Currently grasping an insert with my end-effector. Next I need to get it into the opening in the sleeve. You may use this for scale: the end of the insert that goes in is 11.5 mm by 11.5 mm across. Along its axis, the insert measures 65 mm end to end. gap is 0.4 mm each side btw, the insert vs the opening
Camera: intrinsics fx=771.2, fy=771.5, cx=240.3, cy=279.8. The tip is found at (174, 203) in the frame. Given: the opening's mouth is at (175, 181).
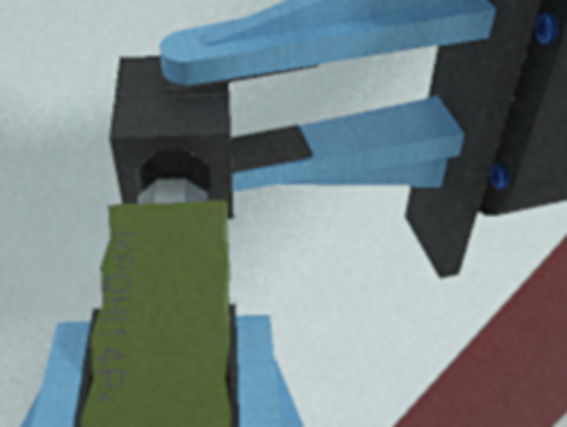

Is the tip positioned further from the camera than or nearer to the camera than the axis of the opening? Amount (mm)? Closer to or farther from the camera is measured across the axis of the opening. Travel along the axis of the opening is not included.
0.0 mm
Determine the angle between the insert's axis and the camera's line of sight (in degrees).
44
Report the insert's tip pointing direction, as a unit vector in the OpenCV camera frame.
[-0.03, -0.76, 0.64]
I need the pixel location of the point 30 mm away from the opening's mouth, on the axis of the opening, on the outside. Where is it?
(169, 318)
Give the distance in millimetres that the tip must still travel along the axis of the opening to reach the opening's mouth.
5.5 mm
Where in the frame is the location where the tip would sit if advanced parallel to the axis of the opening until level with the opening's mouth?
(175, 181)
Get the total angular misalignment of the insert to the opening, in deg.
0
